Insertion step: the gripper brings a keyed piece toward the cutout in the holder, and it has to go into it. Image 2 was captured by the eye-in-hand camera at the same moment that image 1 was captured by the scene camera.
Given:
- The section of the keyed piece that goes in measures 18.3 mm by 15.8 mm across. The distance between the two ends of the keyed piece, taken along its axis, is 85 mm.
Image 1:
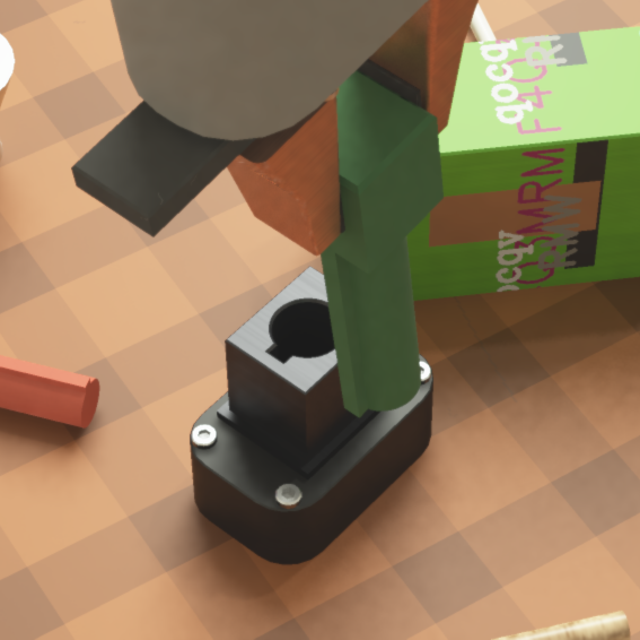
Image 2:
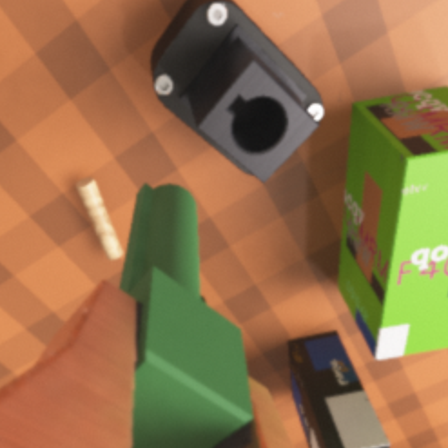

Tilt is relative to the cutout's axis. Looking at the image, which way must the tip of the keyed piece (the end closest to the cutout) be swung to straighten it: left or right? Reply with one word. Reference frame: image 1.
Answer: left

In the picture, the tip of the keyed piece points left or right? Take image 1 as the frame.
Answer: right

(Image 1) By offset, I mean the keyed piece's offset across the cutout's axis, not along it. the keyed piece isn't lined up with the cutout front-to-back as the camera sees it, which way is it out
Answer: forward, toward the camera

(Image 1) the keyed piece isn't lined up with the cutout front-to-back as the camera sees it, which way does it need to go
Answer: back, away from the camera

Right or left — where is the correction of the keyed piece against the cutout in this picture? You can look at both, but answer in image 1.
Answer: Left

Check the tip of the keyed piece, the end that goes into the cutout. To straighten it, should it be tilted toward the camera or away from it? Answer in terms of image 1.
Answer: Toward the camera
